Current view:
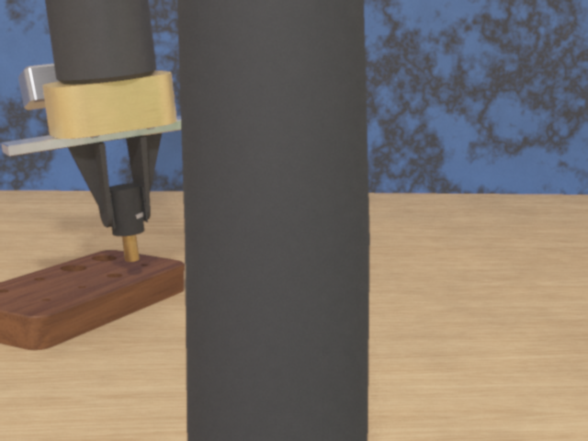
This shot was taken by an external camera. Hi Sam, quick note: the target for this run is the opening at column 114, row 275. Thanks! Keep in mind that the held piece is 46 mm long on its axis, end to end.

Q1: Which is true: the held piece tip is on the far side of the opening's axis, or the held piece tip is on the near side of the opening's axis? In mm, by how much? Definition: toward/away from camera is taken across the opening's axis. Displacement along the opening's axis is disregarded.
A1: Hard to tell from this view: somewhere between 12 mm to the near side and 2 mm to the near side. I'd look again from closer, or from another side.

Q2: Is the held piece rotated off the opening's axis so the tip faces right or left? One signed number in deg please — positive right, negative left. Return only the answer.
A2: 7

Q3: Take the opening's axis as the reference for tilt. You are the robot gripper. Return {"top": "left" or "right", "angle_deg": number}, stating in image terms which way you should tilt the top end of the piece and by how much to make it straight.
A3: {"top": "right", "angle_deg": 7}

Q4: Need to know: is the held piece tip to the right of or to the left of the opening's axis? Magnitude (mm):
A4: 11 mm right

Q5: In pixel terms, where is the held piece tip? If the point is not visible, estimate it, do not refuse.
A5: (132, 259)

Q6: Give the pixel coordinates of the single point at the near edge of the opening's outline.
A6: (114, 277)

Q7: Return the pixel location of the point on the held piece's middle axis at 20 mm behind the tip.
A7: (128, 228)

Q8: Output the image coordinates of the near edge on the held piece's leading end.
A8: (132, 261)

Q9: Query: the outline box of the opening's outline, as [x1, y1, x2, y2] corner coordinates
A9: [106, 273, 122, 277]

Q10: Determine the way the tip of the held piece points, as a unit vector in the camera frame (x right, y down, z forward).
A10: [0.09, 0.97, 0.24]

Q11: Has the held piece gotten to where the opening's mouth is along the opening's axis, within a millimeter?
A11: no

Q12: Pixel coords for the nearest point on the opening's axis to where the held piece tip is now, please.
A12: (114, 255)

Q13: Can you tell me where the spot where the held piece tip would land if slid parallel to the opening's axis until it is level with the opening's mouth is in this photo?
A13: (132, 279)
